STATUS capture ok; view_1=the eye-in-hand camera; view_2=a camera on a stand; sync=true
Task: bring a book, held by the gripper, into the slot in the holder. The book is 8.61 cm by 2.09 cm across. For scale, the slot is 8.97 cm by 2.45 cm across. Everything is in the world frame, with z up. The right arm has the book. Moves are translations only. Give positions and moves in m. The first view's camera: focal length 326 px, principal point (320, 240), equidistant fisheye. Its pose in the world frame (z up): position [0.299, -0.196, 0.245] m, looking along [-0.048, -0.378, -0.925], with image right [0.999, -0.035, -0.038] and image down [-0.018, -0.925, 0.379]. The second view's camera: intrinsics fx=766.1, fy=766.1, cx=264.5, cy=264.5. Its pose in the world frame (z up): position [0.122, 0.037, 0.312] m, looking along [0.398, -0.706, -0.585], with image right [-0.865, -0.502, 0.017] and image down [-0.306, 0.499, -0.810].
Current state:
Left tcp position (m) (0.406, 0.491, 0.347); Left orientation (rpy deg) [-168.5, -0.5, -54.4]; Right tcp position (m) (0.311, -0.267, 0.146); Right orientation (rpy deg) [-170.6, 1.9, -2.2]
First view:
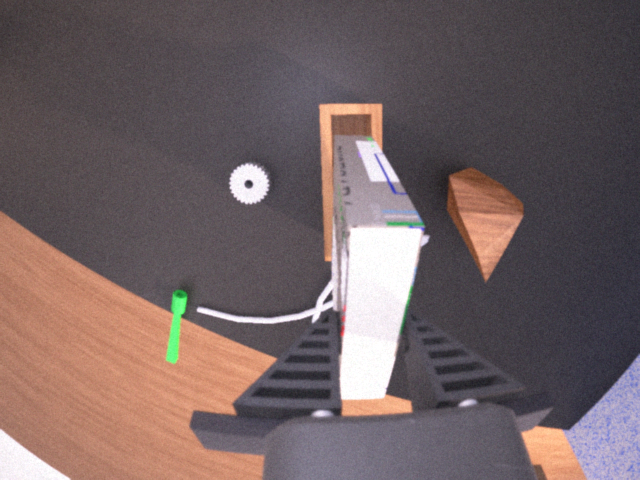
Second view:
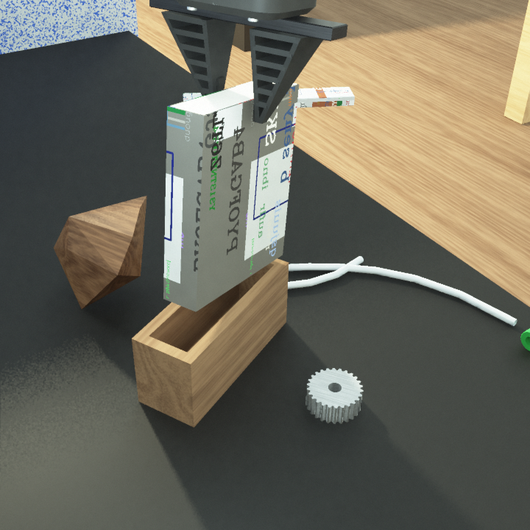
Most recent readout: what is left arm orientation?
[-168.5, -0.5, -54.4]
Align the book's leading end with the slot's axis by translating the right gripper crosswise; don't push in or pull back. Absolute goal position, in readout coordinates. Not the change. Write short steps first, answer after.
Now at (0.311, -0.267, 0.146)
Move by (0.002, 0.009, 0.000)
x: 0.311 + 0.002 = 0.313
y: -0.267 + 0.009 = -0.258
z: 0.146 + 0.000 = 0.146
So: (0.313, -0.258, 0.146)
